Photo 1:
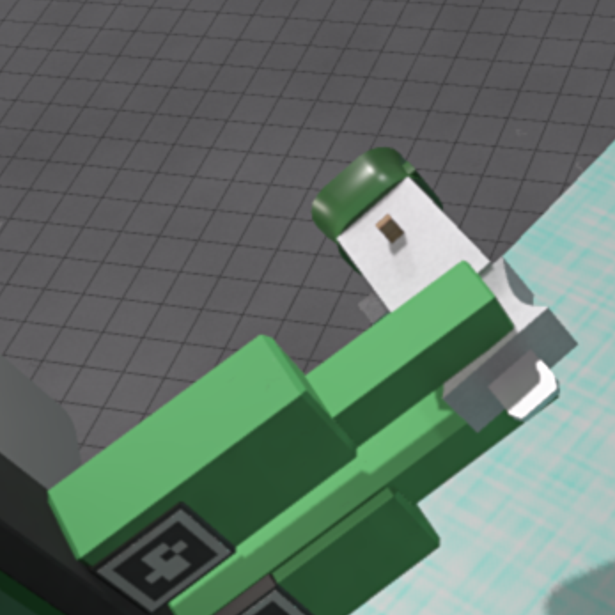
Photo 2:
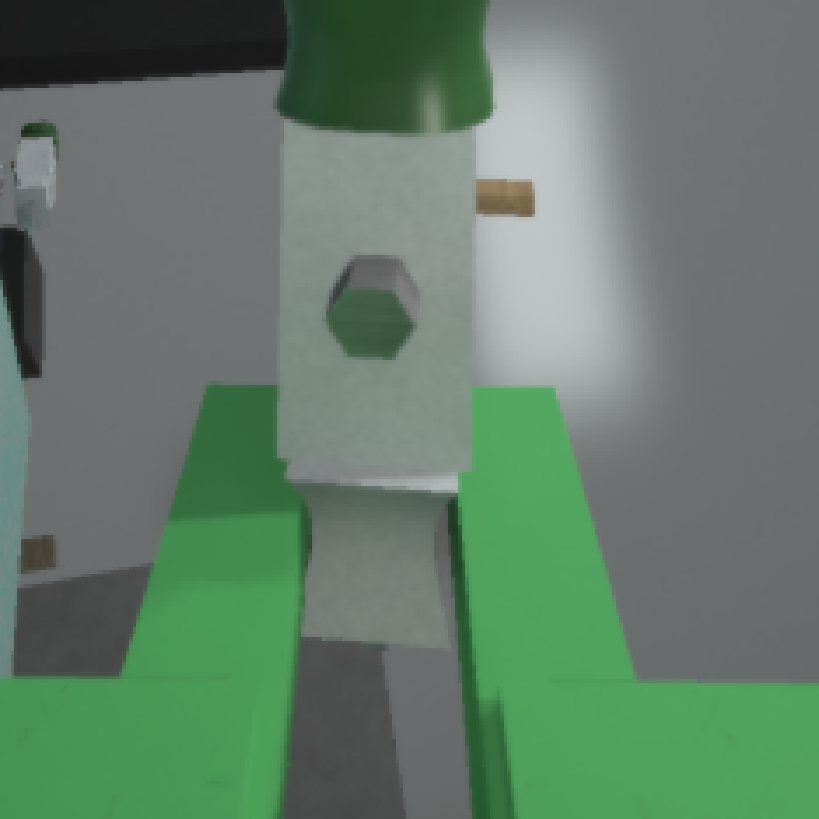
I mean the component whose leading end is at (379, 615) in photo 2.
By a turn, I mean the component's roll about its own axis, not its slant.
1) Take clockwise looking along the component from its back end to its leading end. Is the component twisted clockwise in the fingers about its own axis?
yes
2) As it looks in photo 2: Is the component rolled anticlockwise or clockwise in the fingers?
clockwise
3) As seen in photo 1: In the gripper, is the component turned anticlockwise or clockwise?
anticlockwise
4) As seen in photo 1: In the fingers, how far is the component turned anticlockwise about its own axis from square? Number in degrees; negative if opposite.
4.8
